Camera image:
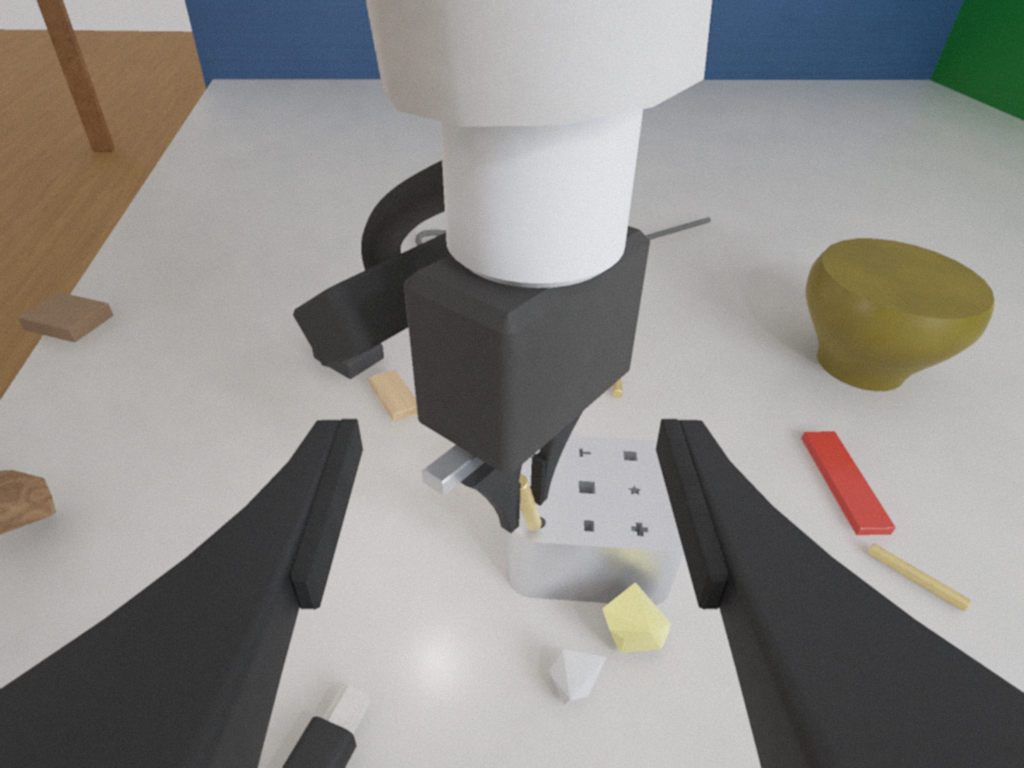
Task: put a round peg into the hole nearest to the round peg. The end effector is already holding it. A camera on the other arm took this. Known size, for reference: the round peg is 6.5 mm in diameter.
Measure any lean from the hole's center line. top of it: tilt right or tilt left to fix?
right
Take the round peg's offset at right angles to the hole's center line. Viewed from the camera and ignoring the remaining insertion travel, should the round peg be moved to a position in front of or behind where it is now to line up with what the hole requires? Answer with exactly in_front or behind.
behind
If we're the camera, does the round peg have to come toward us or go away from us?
away from us
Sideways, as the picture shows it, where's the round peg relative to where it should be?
Too far left
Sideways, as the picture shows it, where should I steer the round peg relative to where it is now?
Further right
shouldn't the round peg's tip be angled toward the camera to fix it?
yes
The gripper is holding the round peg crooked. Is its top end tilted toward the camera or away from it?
toward
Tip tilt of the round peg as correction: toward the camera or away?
As correction, the tip should be tilted 20° toward the camera.
